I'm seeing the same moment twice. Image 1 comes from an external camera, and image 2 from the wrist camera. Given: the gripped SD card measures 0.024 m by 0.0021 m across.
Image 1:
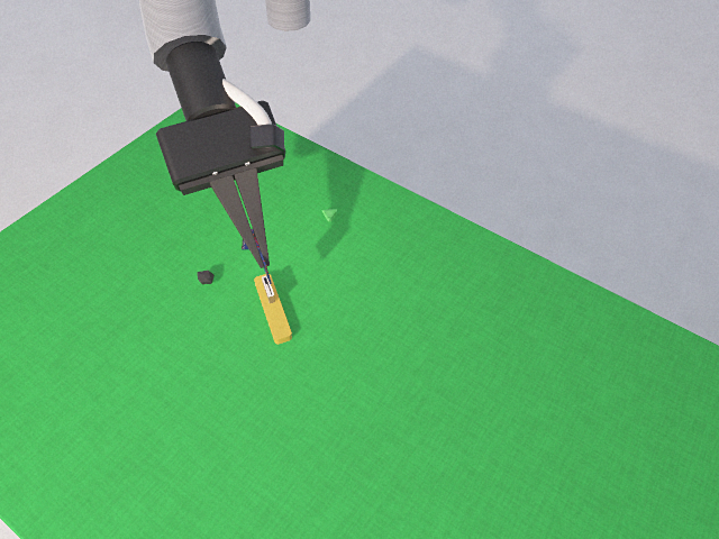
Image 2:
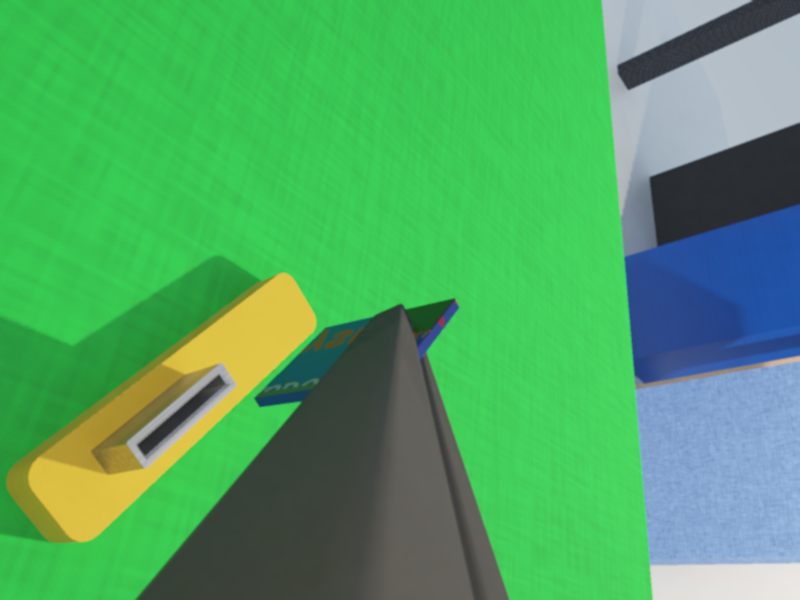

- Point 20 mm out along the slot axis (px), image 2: (247, 395)
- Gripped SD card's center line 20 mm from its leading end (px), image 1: (264, 264)
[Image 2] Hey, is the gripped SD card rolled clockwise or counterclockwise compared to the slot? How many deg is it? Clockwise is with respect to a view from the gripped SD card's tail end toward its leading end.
1.0° counterclockwise
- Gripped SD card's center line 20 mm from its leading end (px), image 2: (373, 349)
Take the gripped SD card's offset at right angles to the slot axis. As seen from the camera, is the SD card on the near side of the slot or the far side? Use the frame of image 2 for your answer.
far
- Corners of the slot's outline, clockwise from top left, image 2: (138, 444), (220, 373), (227, 383), (146, 455)
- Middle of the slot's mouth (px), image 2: (186, 411)
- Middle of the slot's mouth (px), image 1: (267, 286)
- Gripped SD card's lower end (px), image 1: (267, 276)
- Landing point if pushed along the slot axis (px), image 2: (207, 389)
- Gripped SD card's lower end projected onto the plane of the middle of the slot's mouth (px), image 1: (270, 290)
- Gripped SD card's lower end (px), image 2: (293, 364)
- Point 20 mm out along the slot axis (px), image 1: (265, 275)
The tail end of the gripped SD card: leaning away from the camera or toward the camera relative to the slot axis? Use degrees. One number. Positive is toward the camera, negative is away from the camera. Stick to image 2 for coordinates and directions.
-0.3
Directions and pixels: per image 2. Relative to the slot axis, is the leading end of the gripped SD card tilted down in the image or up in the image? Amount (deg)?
3.7° up
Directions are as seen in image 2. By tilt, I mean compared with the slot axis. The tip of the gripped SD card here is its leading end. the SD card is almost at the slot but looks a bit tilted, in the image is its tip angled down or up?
its tip is angled up.
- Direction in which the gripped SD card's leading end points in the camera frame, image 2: [-0.79, 0.19, 0.59]
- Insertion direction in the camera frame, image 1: [-0.03, 0.60, 0.80]
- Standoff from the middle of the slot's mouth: 27.8 mm
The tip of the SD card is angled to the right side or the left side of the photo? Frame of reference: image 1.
It is angled to the right side.
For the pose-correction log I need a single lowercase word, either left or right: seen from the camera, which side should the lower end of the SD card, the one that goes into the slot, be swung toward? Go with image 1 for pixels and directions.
left
